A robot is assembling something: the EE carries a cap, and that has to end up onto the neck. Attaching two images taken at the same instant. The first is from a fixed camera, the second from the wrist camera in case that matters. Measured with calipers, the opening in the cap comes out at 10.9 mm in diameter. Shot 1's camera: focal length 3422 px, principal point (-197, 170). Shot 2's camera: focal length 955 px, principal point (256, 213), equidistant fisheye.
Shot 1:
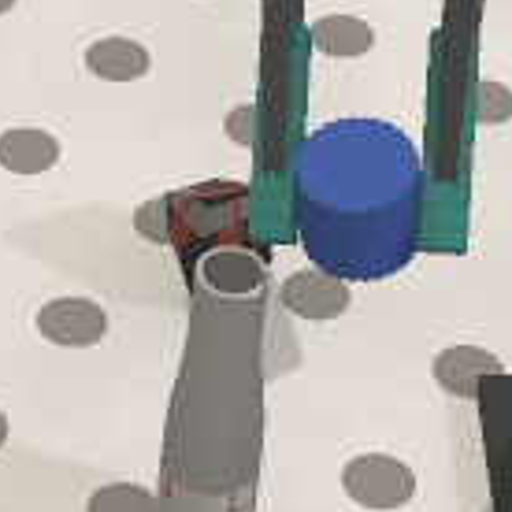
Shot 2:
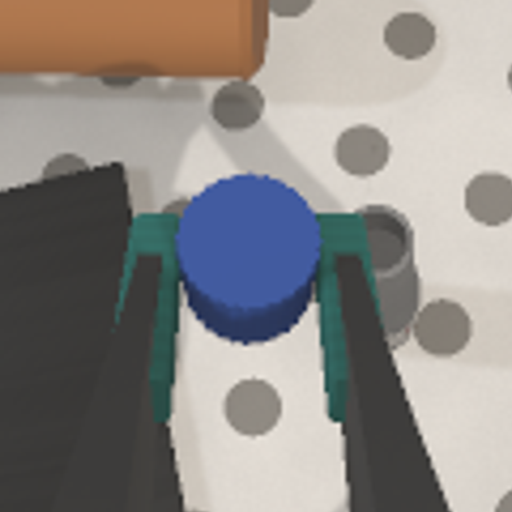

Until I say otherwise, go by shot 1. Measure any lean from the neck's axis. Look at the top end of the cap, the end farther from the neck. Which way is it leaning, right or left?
Left
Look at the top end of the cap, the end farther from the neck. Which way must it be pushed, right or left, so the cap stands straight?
Right
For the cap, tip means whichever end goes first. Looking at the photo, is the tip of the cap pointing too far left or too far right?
It's pointing too far right.
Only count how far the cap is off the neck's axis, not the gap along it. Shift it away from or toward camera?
Toward
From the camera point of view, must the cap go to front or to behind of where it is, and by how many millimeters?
To front, 5.5 mm
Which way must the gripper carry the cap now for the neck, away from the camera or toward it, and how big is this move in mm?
Toward the camera, 5.5 mm.
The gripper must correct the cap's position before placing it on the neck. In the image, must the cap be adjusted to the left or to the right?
To the left
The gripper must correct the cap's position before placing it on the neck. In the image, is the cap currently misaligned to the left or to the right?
To the right
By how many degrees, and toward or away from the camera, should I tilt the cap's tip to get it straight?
7 degrees, toward the camera.
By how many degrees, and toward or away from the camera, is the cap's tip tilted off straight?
7 degrees, away from the camera.
